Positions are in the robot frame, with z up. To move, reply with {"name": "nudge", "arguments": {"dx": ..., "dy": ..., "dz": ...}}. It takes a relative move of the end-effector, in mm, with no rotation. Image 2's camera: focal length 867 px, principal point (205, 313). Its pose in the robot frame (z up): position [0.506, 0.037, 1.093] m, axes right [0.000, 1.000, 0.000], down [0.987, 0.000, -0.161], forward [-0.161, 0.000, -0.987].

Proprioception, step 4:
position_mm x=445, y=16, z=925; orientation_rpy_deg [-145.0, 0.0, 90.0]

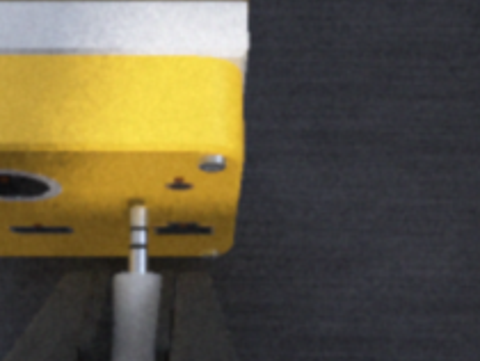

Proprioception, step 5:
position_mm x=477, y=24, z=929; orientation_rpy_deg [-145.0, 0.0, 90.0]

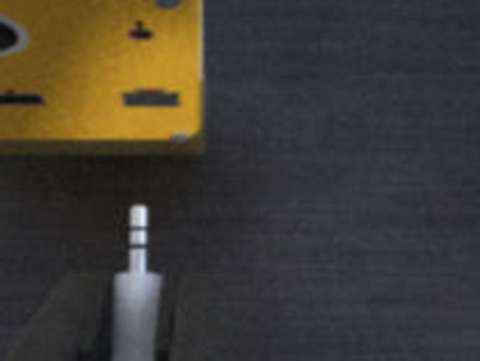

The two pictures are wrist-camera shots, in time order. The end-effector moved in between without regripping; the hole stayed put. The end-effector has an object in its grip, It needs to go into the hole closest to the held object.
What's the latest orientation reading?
[-145.0, 0.0, 90.0]
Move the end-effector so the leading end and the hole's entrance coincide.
{"name": "nudge", "arguments": {"dx": -36, "dy": 0, "dz": 0}}
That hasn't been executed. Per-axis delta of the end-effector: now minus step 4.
x=32, y=8, z=4
